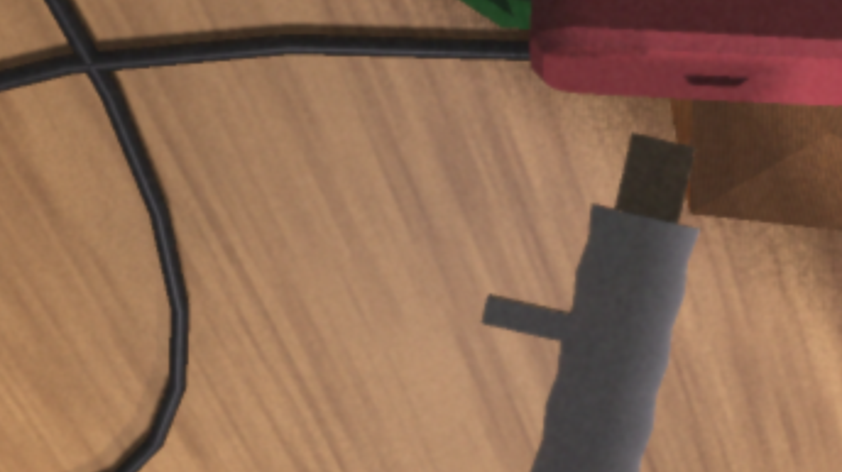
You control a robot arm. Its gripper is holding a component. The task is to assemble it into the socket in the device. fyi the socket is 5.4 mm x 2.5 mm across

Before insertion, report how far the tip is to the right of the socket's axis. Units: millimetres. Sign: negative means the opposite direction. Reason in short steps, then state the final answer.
Tip at (663, 139), socket at (714, 81)
Gap along the axis ≈ 6.6 mm
Pushed straight in, it lands at (665, 61)
Its miss has a component of 49.9 px to the left
Scale that way ≈ 12.29 px/mm
Offset = 49.9 / 12.29 = 4.1 mm
=> -4.1
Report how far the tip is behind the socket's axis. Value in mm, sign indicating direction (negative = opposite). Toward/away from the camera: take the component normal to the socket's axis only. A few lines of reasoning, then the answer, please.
Tip at (663, 139), socket at (714, 81)
Gap along the axis ≈ 6.6 mm
Pushed straight in, it lands at (665, 61)
Its miss has a component of 19.0 px toward the viewer
Scale that way ≈ 4.3 px/mm
Offset = 19.0 / 4.3 = 4.4 mm
=> -4.4
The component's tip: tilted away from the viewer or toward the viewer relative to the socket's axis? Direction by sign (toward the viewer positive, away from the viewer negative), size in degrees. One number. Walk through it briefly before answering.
If it were straight, the component would be seen about 73° from end-on
It's seen about 89° from end-on
Its rear end leans 89 - 73 = 16° away from the viewer, so its tip points toward the viewer
=> 16
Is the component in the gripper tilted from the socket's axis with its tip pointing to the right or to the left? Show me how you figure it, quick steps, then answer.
Tip at (663, 139)
20 mm back along its center line: (607, 383)
If it were straight, that would be at (658, 390)
The difference has a component of 54.5 px to the left
At about 12.75 px/mm, that's 54.5 / 12.75 = 4.3 mm
Its rear end leans asin(4.3 / 20) = 12° that way, so its tip points to the right
=> Right
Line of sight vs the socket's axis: 70 degrees
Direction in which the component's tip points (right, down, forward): [0.23, -0.97, -0.10]
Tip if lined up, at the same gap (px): (713, 157)
